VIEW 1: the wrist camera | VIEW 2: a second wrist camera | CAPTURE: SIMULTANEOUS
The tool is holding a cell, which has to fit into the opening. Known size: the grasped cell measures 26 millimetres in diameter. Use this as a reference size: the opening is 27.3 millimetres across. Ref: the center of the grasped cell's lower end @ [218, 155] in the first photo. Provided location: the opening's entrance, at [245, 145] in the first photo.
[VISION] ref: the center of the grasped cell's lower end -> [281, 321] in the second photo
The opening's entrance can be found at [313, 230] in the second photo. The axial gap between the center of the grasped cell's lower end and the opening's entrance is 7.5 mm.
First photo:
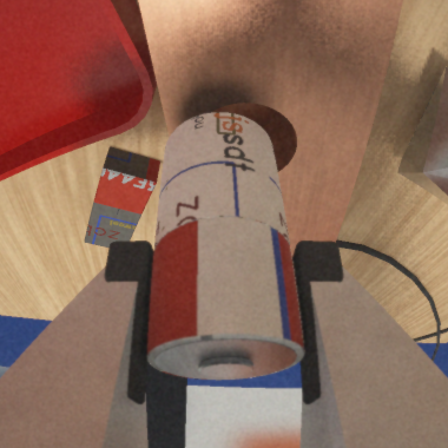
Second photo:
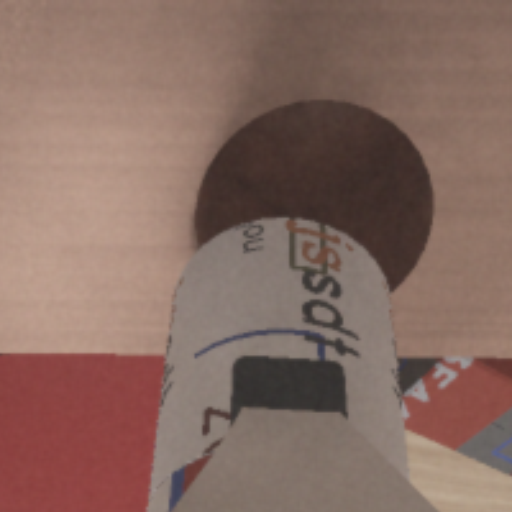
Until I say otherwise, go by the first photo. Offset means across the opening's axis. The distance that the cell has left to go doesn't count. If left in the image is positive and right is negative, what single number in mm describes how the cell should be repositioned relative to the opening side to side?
-7 mm
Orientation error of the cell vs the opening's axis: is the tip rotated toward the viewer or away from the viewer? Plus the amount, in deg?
1° away
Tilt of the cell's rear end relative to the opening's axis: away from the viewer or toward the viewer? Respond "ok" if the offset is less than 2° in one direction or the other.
ok
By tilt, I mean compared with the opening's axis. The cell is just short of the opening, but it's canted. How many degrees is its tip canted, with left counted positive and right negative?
+2°
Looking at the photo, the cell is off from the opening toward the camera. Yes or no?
Yes
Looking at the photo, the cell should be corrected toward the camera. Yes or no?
No
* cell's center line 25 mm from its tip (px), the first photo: [221, 238]
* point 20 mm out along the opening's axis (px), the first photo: [247, 202]
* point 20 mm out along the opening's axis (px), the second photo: [319, 358]
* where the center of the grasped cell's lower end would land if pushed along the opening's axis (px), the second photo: [280, 277]
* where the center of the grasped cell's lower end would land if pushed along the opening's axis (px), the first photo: [219, 136]
